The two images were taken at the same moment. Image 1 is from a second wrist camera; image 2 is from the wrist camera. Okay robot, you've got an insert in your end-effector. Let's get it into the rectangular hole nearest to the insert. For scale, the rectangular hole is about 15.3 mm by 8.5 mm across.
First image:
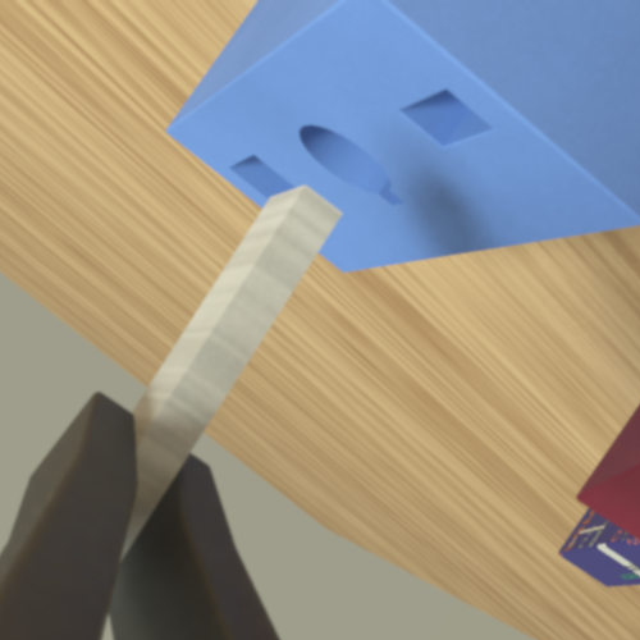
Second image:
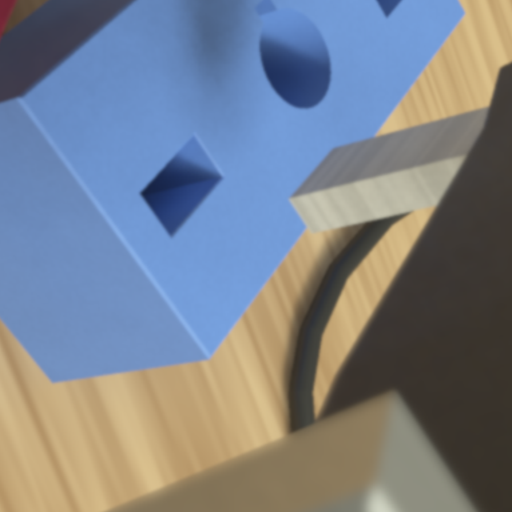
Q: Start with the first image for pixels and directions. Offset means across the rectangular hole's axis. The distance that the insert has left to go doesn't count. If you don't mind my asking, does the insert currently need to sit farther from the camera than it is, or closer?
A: closer
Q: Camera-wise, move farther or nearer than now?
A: Nearer
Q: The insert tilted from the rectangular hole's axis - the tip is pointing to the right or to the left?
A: left
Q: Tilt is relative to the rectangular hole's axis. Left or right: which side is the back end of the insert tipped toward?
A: Right
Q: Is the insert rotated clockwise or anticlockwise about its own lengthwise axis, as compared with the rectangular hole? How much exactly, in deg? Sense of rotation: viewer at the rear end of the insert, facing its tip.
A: 1.8° clockwise
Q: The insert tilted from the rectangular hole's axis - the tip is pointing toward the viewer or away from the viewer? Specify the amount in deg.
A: 1.2° away
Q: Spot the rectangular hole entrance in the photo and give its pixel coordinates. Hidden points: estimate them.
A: (444, 120)
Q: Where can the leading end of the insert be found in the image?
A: (305, 204)
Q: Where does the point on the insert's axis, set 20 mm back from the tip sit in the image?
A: (229, 323)
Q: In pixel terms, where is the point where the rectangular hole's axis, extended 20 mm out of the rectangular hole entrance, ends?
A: (362, 236)
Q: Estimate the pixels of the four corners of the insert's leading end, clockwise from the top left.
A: (270, 197), (305, 184), (342, 213), (305, 223)
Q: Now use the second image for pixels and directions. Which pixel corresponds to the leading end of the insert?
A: (322, 189)
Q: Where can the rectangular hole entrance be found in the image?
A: (183, 184)
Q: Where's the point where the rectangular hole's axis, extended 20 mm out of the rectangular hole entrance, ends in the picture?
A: (279, 160)
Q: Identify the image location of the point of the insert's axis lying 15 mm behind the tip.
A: (397, 171)
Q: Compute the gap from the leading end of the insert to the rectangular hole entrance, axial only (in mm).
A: 20.4
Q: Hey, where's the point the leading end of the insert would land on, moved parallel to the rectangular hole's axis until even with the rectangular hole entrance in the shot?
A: (225, 211)
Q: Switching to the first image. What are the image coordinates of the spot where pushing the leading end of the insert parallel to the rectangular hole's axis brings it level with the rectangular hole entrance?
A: (387, 87)
